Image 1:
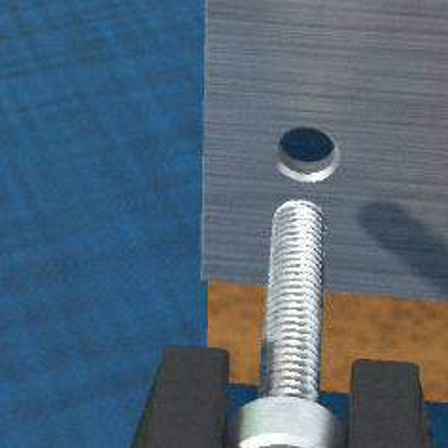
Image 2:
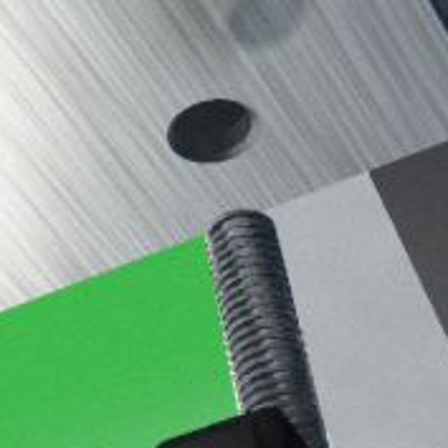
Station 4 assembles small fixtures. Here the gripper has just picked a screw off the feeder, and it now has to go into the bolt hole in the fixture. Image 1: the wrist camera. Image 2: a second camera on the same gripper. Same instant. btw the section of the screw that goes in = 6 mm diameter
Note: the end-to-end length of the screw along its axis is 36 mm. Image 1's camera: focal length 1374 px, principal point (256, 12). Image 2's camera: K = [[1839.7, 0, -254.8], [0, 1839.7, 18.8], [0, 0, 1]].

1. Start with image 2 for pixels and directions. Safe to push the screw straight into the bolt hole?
Yes. It's lined up and straight, so slide it straight in.
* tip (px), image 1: (299, 219)
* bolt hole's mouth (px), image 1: (306, 154)
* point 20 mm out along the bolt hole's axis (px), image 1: (294, 268)
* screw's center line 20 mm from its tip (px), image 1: (291, 350)
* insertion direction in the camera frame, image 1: [0.09, -0.51, 0.85]
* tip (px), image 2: (239, 231)
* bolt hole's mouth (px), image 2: (213, 131)
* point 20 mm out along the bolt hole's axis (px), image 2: (254, 313)
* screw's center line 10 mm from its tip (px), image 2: (260, 326)
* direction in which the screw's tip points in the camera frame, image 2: [0.04, -0.66, 0.75]
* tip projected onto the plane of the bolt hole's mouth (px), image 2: (216, 130)
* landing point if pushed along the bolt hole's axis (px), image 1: (305, 156)

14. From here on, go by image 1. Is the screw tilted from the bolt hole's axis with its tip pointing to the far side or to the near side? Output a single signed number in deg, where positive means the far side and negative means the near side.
0.0

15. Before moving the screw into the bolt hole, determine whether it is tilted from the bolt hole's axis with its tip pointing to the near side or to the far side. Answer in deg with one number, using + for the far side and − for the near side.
0.0
